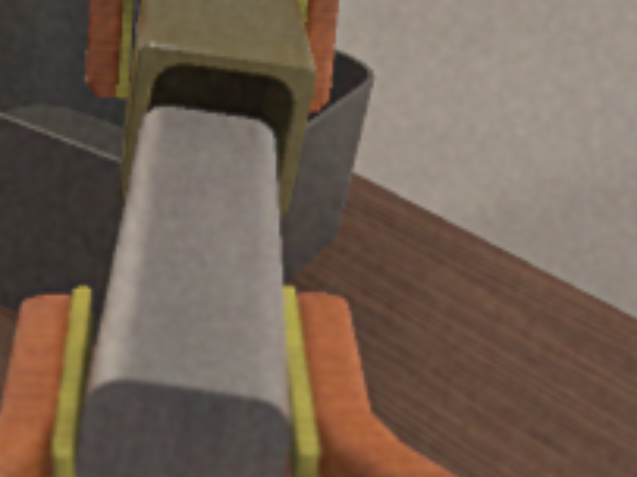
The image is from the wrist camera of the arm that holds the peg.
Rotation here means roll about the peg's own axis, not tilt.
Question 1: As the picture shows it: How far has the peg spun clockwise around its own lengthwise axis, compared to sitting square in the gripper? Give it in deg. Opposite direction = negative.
8.7

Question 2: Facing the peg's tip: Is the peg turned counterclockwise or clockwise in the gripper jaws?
counterclockwise

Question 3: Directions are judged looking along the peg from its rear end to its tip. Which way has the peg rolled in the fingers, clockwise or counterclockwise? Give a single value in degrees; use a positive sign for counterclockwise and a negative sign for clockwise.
-8.7

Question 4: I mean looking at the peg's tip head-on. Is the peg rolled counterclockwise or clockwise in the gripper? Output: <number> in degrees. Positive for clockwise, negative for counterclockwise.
-8.7
